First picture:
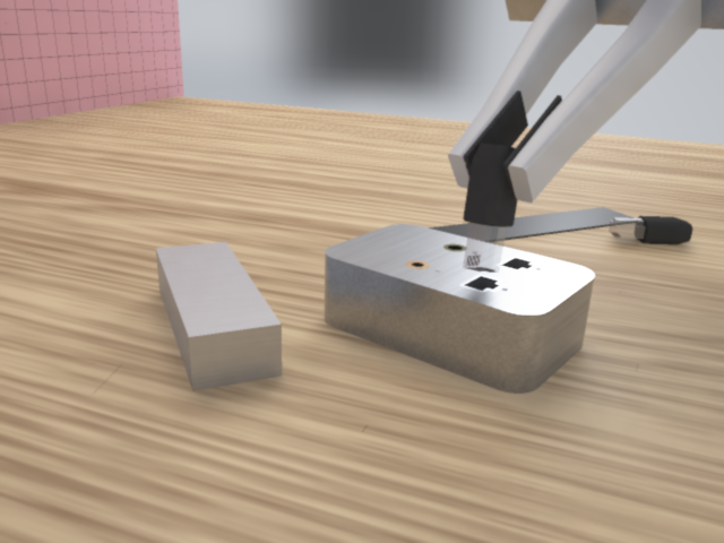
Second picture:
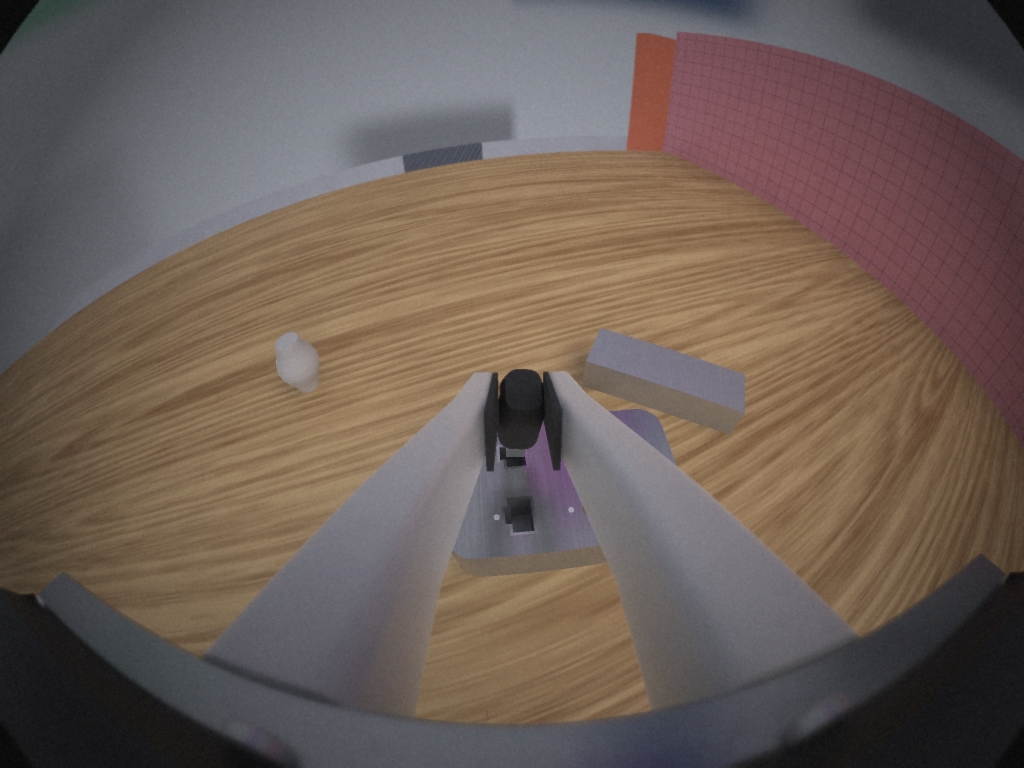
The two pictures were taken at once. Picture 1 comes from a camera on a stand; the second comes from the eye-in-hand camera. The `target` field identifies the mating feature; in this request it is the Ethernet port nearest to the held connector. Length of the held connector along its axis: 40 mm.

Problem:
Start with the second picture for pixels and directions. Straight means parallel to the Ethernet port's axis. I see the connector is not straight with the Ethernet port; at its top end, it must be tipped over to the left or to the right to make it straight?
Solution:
It must be tipped to the left.

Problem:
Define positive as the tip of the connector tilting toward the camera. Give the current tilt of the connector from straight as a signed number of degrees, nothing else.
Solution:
-12

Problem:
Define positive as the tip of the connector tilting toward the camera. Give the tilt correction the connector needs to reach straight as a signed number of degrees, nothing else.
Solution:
12

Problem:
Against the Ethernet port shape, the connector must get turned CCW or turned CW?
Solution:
CCW

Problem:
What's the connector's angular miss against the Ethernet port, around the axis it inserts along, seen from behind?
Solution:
5 degrees clockwise

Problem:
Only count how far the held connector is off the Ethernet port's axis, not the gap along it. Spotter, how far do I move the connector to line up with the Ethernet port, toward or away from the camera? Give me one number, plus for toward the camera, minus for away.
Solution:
+1 mm

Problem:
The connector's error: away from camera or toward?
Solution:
Away from the camera.

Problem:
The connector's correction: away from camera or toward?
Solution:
Toward the camera.
